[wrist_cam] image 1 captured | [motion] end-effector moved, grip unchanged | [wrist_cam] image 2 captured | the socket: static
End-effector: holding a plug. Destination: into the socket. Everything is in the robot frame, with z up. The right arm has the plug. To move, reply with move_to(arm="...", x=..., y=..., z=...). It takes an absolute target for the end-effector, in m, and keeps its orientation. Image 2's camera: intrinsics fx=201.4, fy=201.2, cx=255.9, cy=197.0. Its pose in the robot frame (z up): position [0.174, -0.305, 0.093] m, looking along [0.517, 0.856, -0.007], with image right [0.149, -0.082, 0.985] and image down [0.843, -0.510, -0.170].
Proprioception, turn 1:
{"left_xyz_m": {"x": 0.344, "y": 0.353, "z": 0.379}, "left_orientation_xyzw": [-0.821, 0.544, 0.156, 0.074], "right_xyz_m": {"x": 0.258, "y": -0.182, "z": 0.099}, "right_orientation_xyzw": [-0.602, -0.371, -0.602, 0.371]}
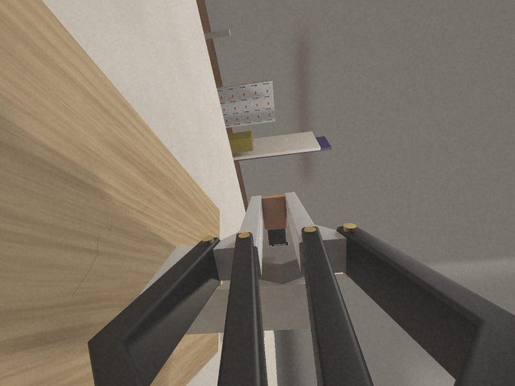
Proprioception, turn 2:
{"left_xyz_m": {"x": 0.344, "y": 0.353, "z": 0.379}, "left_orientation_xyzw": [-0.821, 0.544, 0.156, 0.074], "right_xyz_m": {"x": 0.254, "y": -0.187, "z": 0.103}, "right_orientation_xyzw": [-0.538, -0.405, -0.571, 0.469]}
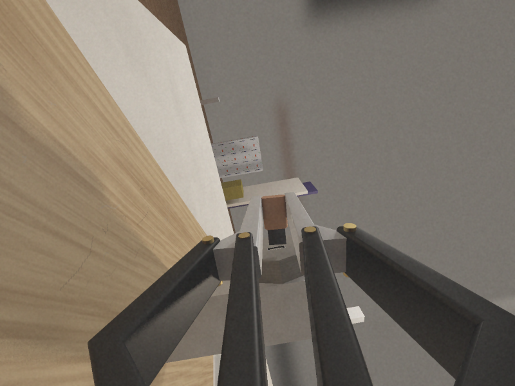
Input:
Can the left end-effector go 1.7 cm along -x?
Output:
move_to(arm="left", x=0.327, y=0.353, z=0.379)

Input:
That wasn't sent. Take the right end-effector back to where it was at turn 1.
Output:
move_to(arm="right", x=0.258, y=-0.182, z=0.099)
